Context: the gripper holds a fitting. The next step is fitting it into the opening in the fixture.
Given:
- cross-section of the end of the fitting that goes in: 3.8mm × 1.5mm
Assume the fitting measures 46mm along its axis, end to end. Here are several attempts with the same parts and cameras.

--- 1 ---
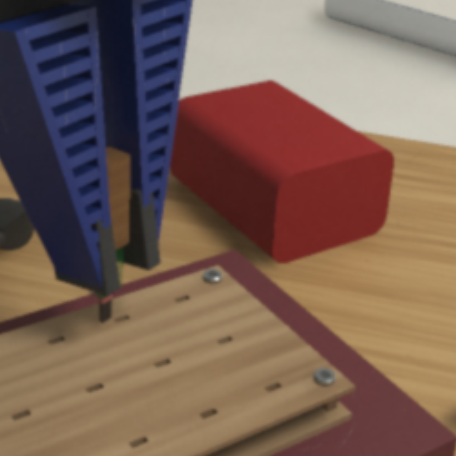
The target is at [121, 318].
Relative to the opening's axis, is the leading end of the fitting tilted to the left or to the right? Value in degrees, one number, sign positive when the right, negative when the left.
-1
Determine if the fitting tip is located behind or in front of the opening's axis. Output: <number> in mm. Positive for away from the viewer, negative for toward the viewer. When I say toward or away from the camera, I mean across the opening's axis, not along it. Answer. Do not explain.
-1.8
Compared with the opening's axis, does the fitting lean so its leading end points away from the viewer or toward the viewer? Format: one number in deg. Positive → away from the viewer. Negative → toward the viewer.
-3
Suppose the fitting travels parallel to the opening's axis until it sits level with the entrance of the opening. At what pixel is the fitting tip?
[105, 323]
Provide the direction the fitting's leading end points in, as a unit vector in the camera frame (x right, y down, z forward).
[-0.08, 0.91, 0.40]

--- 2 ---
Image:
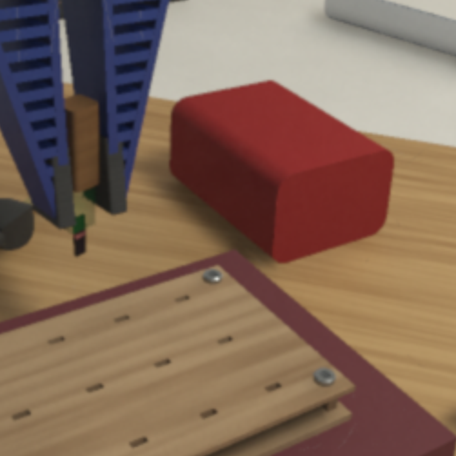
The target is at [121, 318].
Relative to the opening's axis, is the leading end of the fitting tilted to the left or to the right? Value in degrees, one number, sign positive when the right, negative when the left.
0
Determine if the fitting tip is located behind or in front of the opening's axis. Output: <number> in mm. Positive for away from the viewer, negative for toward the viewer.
26.0
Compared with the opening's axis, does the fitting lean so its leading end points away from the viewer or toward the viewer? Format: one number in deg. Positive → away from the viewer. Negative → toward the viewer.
0
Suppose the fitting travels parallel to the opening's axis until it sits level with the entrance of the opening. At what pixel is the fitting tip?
[80, 266]
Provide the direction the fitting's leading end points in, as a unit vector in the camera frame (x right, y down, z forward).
[-0.07, 0.89, 0.45]

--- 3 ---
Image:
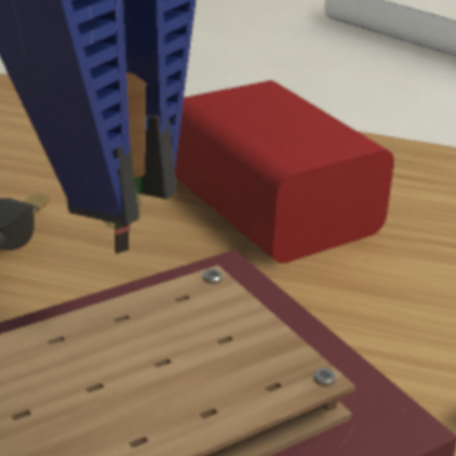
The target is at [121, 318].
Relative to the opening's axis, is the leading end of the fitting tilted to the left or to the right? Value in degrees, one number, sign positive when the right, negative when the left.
0
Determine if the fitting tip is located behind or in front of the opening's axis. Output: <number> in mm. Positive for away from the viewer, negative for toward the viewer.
0.0
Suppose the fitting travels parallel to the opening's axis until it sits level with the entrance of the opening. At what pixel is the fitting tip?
[121, 318]
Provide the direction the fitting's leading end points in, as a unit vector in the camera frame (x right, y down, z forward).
[-0.07, 0.89, 0.45]

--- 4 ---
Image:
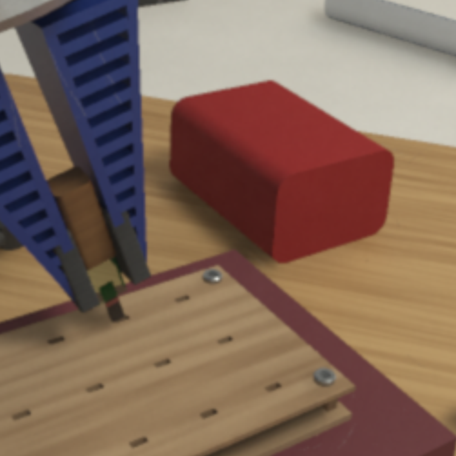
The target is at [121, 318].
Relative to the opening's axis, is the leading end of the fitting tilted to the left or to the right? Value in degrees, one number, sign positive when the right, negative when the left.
15
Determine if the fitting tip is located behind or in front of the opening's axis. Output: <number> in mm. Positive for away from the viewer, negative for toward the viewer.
-0.6
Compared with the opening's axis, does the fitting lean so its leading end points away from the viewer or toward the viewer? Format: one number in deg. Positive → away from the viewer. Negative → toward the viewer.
9
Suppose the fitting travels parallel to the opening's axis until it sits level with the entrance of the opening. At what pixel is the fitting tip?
[118, 320]
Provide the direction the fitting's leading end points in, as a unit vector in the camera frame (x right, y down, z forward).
[0.16, 0.78, 0.60]

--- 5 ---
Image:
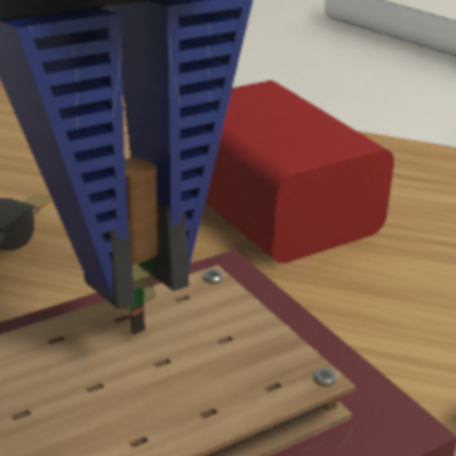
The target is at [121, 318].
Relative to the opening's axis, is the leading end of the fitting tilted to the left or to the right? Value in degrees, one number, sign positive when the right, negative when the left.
2
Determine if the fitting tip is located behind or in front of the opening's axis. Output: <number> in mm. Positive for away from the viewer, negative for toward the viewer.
-8.2
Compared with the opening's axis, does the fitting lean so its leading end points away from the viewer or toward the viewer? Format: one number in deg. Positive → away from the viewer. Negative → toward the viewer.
-3
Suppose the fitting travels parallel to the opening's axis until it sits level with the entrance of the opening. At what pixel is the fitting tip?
[137, 337]
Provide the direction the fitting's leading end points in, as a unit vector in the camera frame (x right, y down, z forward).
[-0.03, 0.91, 0.41]

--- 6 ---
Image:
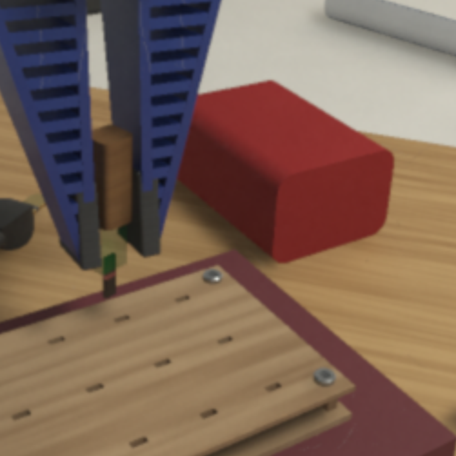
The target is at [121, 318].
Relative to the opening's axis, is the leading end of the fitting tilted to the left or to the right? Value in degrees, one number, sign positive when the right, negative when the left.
0
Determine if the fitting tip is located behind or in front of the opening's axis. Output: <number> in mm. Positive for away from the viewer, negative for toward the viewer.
0.9
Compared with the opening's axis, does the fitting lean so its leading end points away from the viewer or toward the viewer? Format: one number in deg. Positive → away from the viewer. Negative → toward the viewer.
0
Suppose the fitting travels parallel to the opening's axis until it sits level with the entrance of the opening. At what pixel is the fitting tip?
[109, 317]
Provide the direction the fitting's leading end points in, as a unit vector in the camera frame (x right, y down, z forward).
[-0.07, 0.89, 0.45]

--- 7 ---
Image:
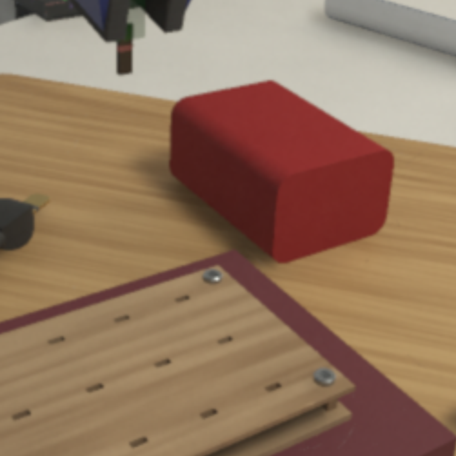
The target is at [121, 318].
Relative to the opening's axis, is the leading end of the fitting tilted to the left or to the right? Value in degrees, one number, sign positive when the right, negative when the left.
0
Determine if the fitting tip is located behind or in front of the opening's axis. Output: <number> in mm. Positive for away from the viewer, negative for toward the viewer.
2.1
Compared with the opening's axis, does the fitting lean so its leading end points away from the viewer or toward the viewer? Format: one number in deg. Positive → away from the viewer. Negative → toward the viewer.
0
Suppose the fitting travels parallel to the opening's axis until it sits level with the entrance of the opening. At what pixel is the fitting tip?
[123, 314]
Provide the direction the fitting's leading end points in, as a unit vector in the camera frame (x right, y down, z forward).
[-0.07, 0.89, 0.45]

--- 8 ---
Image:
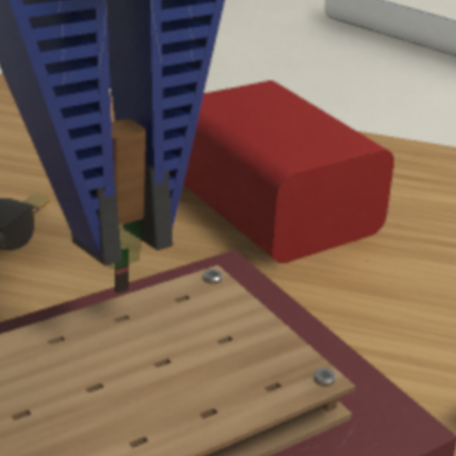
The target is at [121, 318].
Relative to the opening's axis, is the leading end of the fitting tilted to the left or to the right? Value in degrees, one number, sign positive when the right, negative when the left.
0
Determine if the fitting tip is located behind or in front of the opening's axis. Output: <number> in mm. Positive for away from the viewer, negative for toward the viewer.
0.0
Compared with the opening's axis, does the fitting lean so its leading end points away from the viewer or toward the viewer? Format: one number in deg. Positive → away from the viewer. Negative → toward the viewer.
0
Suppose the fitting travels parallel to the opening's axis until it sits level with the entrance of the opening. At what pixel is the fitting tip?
[121, 318]
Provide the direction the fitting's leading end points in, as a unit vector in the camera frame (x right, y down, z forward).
[-0.07, 0.89, 0.45]
